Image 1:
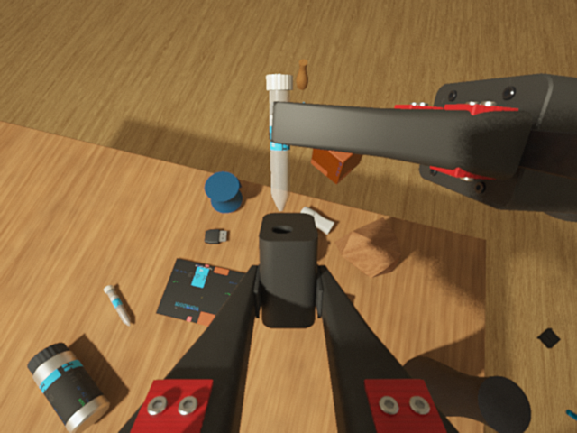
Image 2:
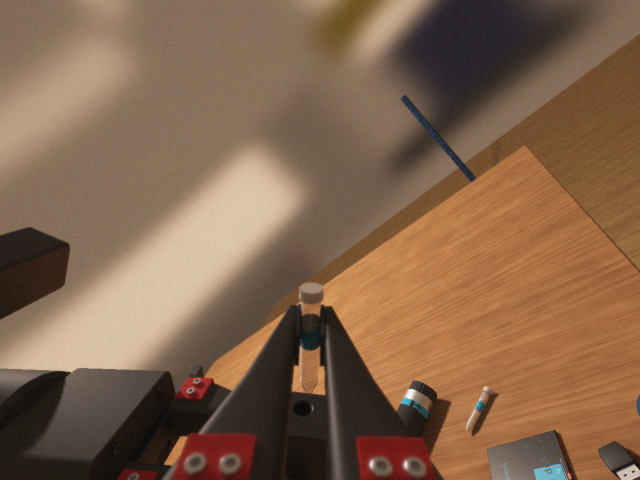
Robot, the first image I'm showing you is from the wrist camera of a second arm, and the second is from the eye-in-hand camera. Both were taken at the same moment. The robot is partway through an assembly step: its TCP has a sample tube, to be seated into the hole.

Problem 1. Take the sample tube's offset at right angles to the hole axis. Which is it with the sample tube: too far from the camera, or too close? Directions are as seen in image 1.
Too far from the camera, 2.7 mm.
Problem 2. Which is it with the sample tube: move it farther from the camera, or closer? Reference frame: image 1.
Move it closer to the camera, 2.7 mm.
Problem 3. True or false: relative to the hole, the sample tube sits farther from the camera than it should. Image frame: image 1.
True
